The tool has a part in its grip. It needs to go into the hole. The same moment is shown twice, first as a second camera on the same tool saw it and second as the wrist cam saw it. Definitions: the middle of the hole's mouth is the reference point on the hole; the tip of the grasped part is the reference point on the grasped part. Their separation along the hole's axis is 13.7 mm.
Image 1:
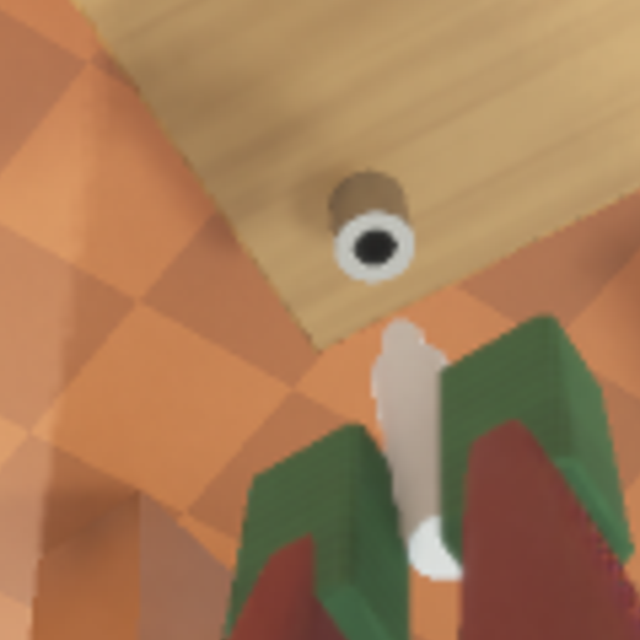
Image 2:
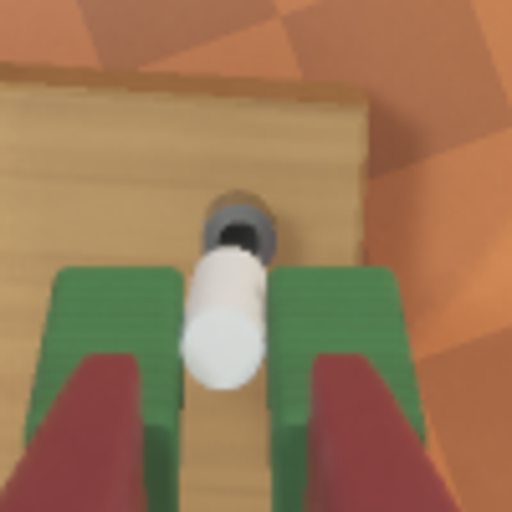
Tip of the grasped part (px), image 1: (399, 329)
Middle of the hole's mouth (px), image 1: (375, 247)
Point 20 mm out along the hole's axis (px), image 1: (397, 374)
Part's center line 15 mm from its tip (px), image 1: (423, 434)
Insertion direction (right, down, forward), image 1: [-0.12, -0.41, 0.91]
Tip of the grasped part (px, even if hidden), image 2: (231, 269)
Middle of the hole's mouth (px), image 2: (238, 242)
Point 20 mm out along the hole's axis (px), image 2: (240, 288)
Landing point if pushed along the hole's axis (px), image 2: (231, 239)
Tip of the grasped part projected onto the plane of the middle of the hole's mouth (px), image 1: (383, 245)
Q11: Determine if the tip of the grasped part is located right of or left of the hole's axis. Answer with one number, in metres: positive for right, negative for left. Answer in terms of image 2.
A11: -0.0008
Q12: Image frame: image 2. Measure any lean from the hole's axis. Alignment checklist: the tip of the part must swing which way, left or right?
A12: left
